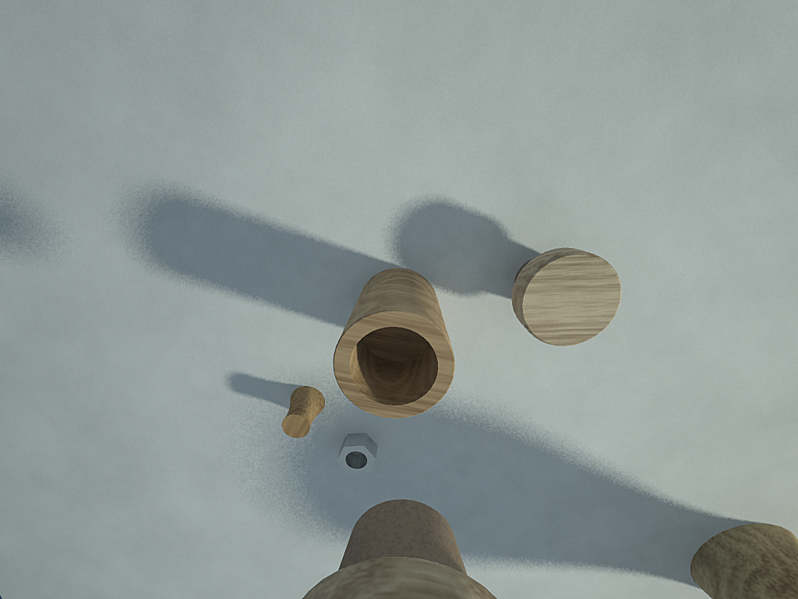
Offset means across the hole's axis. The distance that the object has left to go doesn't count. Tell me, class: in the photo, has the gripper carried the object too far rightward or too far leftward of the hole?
It has carried it too far rightward.
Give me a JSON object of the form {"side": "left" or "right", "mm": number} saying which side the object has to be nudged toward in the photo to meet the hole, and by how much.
{"side": "left", "mm": 4.1}
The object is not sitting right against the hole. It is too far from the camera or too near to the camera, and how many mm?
Too far from the camera, by 22.1 mm.
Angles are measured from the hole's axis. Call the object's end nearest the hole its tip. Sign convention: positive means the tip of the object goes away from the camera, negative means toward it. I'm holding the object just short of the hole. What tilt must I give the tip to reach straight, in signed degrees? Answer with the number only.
-9
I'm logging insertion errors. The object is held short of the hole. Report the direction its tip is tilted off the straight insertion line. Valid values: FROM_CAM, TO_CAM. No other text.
FROM_CAM
